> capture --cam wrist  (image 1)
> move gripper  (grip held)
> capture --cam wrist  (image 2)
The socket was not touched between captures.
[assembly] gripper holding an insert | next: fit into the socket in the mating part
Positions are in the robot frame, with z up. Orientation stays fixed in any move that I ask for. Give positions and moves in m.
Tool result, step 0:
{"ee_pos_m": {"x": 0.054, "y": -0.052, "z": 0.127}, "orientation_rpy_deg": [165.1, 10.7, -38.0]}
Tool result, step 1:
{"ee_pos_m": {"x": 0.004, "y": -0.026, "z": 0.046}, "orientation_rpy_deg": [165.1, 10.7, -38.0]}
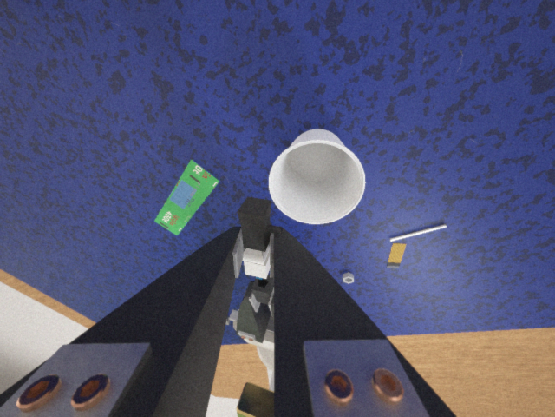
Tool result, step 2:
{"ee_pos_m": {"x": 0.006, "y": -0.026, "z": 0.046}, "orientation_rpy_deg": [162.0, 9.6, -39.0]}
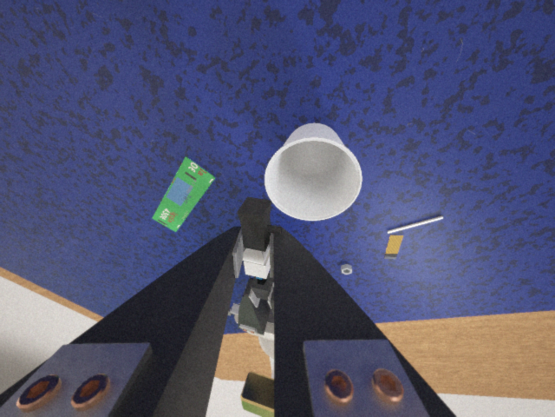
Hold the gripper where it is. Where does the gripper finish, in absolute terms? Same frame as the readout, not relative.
{"x": 0.006, "y": -0.026, "z": 0.046}

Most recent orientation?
[162.0, 9.6, -39.0]

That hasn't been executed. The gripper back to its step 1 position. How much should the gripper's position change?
{"x": -0.002, "y": 0.000, "z": 0.000}
